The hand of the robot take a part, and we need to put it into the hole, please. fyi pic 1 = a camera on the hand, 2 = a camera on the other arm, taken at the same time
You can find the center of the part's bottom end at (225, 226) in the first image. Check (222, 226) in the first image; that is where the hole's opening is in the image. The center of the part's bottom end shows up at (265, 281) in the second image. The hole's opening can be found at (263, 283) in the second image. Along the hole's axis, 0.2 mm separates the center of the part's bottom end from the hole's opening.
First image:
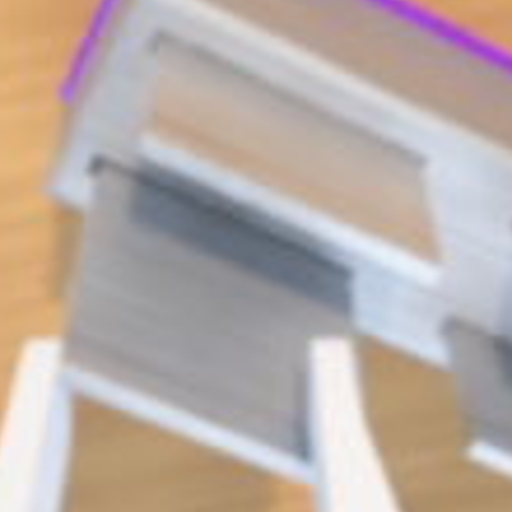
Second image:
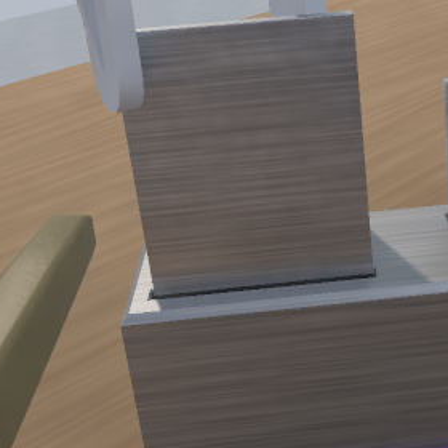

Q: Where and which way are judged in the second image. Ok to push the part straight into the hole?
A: Yes. It's lined up and straight, so slide it straight in.
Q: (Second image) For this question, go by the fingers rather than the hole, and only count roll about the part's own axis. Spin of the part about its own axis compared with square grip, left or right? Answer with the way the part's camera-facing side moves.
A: left
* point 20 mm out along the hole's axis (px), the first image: (219, 286)
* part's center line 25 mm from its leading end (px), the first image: (221, 303)
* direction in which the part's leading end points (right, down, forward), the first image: [0.02, -0.59, 0.81]
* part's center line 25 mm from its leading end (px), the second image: (252, 180)
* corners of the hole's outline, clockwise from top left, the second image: (152, 289), (372, 267), (374, 276), (150, 299)
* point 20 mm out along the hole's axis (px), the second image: (252, 202)
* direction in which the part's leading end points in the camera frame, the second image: [0.06, 0.92, 0.40]
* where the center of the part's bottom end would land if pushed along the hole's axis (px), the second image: (265, 282)
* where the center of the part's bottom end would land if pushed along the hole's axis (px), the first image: (225, 226)
